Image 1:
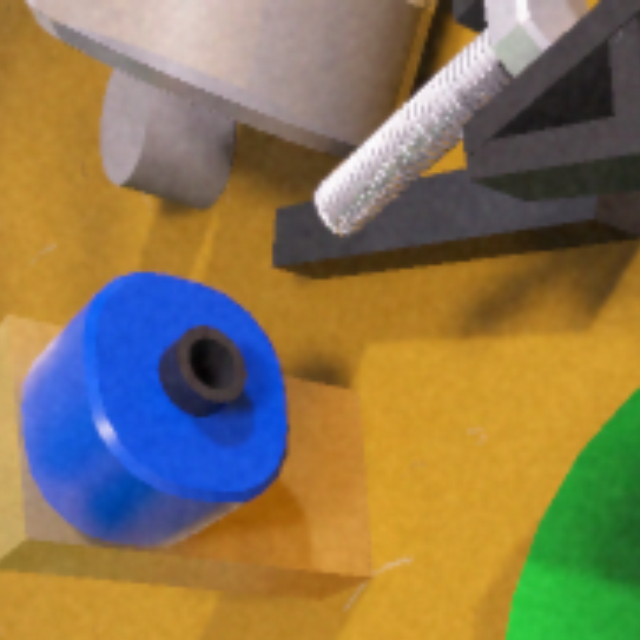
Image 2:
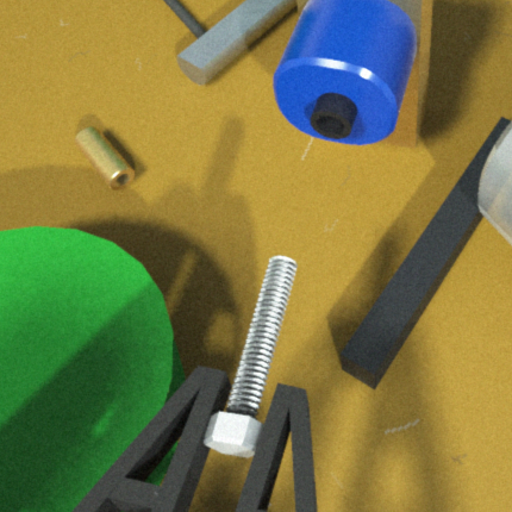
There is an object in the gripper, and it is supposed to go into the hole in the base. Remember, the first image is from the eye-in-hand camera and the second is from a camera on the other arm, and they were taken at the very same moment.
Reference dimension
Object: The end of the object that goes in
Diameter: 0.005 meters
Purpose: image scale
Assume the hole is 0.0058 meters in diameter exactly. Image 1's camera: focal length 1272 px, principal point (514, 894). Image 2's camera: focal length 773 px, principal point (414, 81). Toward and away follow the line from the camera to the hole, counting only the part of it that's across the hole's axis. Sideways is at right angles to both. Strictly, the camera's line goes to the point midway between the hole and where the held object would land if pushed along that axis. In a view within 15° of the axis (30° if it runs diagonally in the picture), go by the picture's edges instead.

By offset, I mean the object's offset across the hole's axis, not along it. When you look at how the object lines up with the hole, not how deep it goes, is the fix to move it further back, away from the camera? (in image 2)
Yes

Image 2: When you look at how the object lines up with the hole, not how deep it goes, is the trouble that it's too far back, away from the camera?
No

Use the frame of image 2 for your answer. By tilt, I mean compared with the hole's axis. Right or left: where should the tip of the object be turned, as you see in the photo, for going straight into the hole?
right

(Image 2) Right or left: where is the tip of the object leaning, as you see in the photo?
left

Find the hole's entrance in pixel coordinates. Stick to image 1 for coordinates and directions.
(212, 363)

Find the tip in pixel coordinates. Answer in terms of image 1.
(337, 209)

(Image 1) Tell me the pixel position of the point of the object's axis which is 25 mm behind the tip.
(516, 48)

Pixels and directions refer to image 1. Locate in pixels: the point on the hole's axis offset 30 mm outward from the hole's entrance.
(353, 249)

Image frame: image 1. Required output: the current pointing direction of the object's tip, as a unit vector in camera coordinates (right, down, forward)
[-0.66, 0.10, 0.74]

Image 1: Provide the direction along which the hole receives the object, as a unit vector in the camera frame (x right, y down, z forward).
[-0.63, 0.04, 0.77]

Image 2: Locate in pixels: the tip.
(283, 262)

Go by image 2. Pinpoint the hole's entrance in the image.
(330, 125)

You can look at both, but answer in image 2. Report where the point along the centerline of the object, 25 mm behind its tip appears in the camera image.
(241, 414)

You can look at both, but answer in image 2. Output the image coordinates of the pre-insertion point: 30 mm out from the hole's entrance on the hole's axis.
(284, 255)

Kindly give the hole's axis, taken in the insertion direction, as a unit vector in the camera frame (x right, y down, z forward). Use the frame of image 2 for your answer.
[0.20, -0.72, 0.66]

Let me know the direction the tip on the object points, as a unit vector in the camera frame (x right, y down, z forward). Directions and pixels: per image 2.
[0.15, -0.76, 0.64]

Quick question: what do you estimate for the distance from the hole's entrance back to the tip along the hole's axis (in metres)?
0.033 m

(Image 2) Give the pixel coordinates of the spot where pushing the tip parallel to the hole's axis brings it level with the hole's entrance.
(336, 115)

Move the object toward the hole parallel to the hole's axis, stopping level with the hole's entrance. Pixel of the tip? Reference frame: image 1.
(182, 345)
